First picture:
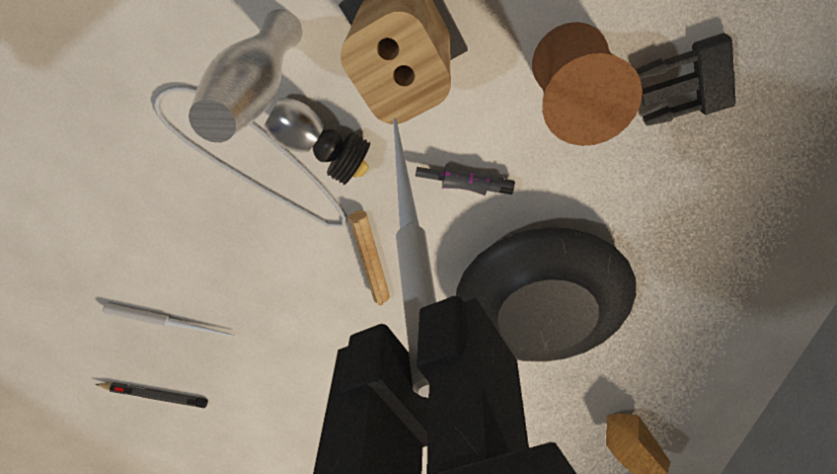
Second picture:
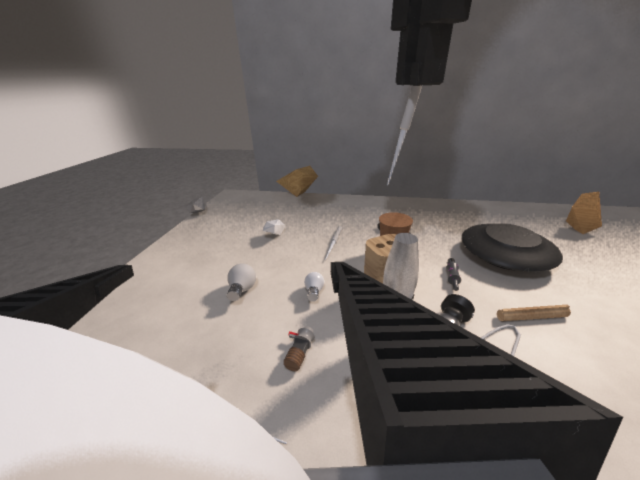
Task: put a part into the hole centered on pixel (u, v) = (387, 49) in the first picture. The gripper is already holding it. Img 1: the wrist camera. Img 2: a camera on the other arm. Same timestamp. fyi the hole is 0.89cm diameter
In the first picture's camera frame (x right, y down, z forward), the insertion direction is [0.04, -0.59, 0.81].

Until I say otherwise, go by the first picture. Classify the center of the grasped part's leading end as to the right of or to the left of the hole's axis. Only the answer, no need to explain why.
right
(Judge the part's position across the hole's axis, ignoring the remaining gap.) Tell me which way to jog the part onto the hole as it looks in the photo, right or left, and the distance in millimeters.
Left, 7.2 millimeters
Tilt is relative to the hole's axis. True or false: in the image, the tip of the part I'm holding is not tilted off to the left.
False
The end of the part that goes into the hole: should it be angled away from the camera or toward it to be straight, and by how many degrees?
Away from the camera, 10°
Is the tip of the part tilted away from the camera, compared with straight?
No
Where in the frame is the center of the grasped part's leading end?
(394, 119)
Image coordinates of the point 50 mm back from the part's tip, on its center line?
(411, 239)
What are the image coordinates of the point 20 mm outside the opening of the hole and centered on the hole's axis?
(383, 67)
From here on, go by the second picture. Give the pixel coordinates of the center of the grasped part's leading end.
(387, 185)
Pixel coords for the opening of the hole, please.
(380, 245)
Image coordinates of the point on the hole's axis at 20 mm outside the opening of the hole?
(382, 228)
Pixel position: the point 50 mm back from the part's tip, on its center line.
(404, 126)
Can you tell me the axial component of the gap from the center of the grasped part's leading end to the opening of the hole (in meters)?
0.0604 m
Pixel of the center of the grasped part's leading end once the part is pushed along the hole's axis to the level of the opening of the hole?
(381, 242)
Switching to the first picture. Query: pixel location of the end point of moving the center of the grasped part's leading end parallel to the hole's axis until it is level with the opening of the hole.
(405, 54)
